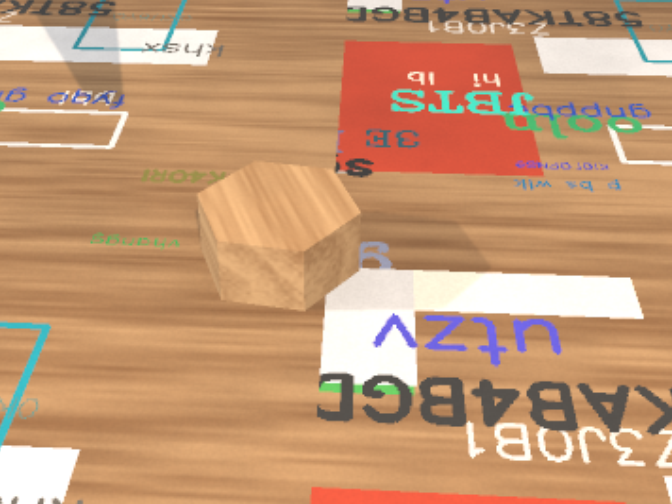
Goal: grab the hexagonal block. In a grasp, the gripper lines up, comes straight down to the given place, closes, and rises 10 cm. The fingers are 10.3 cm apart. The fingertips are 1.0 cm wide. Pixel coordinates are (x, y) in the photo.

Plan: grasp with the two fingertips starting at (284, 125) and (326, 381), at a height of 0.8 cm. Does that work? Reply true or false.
true
